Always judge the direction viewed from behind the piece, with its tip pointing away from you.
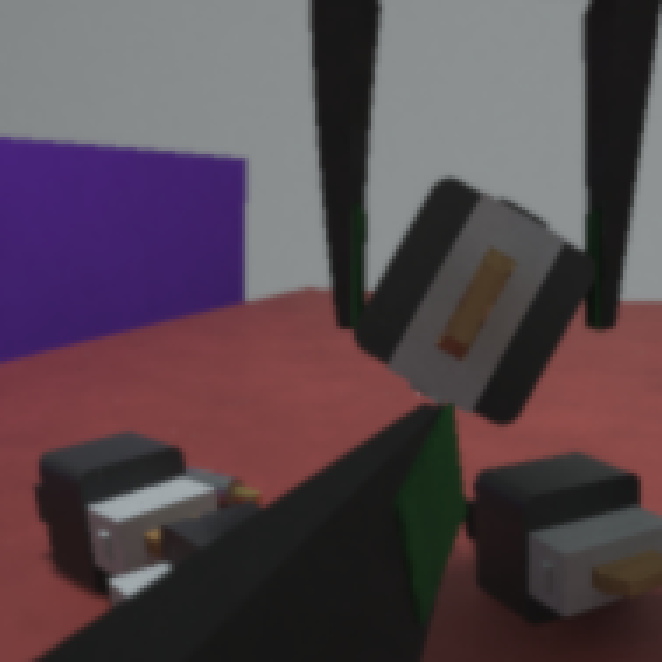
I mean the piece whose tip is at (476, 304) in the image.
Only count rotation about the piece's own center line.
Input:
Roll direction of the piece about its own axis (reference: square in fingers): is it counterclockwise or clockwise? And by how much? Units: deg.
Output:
counterclockwise, 29°
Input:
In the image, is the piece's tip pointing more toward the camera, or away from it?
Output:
toward
